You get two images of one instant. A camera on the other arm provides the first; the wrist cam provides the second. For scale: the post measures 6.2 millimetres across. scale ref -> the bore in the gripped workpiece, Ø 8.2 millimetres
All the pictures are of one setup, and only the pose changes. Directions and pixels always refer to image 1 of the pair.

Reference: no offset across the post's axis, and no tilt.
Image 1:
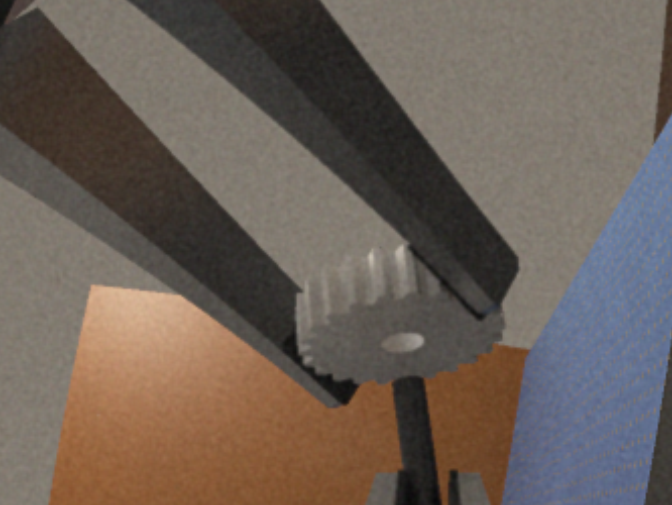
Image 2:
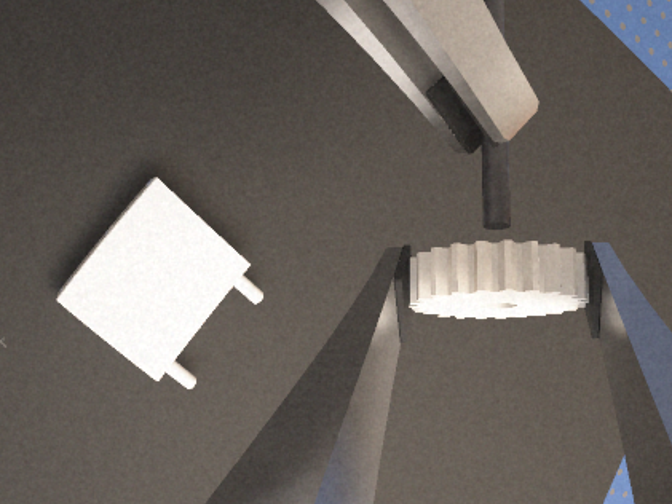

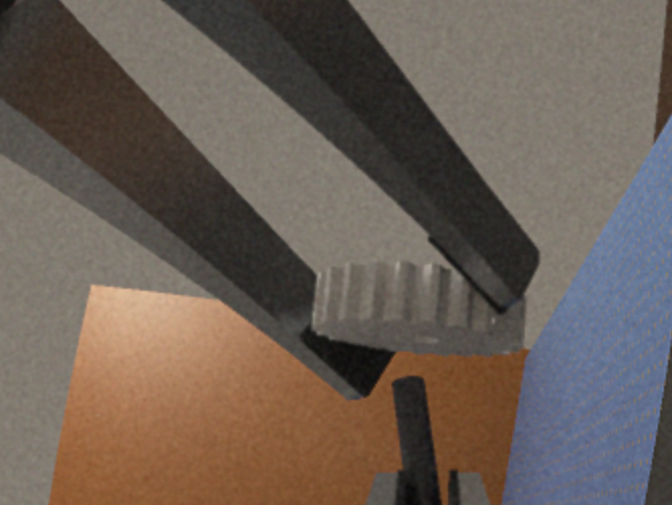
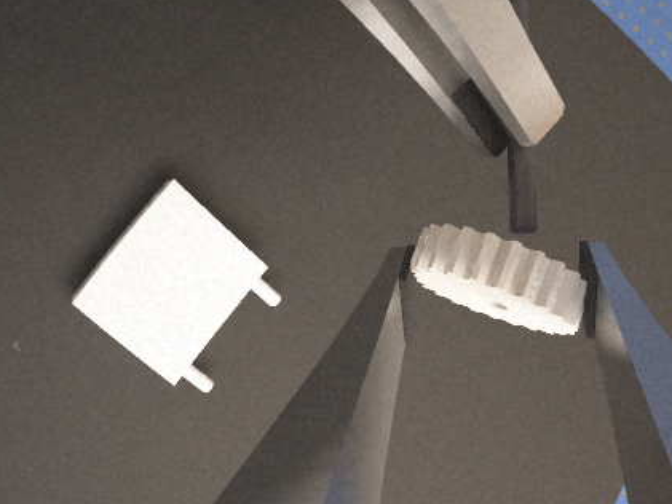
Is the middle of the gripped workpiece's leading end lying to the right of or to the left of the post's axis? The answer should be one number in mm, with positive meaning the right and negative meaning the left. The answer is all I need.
2.8

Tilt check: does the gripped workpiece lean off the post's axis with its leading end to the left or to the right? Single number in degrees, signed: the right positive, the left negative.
-13.2

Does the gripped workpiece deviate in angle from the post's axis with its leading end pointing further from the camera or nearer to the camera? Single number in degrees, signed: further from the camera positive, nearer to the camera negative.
16.5
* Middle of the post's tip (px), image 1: (408, 382)
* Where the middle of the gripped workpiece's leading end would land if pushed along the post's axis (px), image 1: (422, 374)
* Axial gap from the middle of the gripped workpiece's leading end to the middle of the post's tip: 7.3 mm

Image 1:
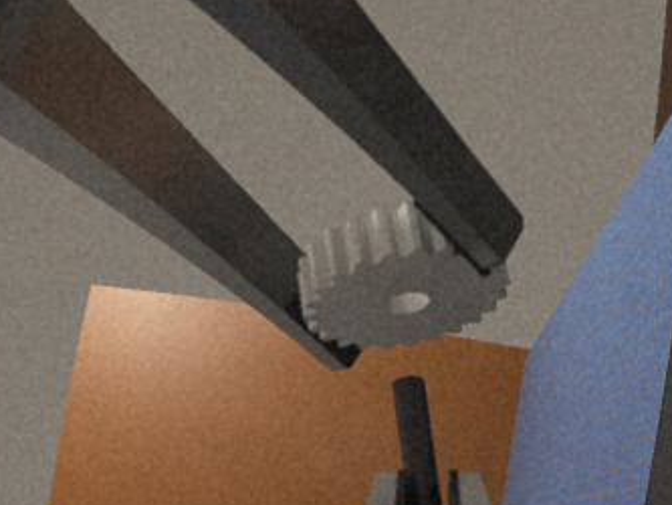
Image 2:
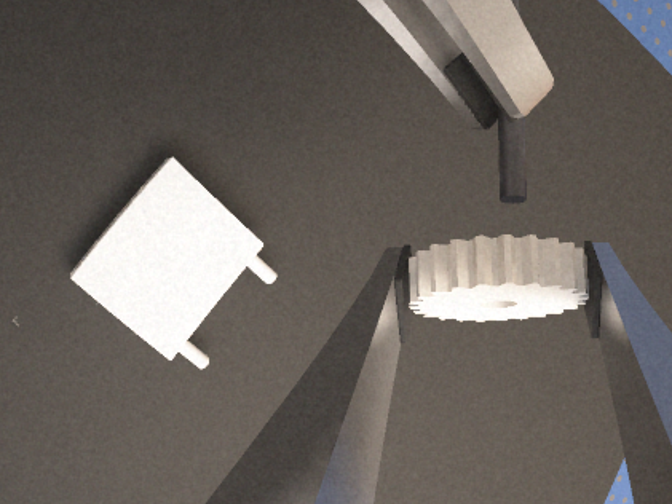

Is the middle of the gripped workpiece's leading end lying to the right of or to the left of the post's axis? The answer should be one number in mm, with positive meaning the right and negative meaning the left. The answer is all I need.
2.0

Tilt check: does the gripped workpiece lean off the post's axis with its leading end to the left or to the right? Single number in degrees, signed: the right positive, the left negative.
2.9

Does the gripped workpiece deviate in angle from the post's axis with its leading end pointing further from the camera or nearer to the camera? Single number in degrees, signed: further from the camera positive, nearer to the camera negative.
0.7
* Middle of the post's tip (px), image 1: (408, 382)
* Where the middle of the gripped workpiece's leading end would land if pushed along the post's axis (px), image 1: (417, 373)
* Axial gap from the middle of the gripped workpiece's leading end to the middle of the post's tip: 14.7 mm
